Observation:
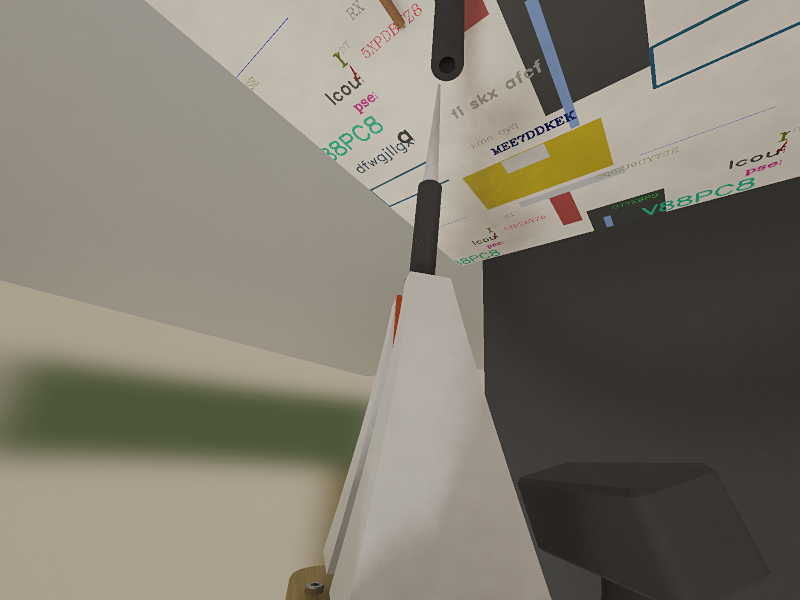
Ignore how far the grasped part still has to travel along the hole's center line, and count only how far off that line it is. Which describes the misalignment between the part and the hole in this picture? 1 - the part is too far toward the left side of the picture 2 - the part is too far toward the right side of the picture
1
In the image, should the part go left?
No
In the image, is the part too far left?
Yes
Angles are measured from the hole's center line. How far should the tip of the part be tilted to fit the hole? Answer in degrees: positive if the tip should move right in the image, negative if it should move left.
-1.9°
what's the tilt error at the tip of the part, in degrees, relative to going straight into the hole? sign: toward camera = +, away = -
+6.3°
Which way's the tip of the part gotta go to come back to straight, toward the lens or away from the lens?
Away
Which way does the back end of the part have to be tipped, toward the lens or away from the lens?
Toward the lens
